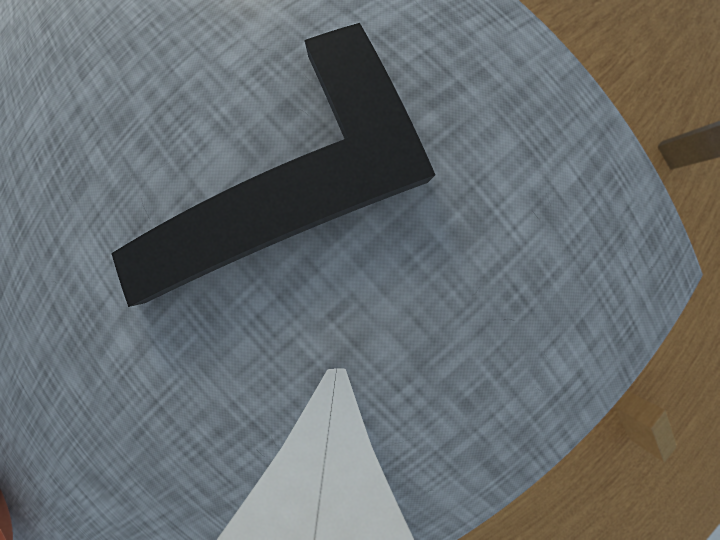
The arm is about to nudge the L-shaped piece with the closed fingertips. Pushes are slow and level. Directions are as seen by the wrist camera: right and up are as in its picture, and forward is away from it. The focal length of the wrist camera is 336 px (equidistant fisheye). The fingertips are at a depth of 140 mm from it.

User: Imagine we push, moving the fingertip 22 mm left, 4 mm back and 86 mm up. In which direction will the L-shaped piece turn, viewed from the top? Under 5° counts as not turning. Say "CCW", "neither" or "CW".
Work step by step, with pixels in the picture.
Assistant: The push goes from [337, 372] to [284, 170].
In the picture, it goes mostly up.
The center of mass is at [282, 176].
The push's line passes through the center of mass.
Pushing up, through the center of mass, slides it with almost no turn.
Answer: neither
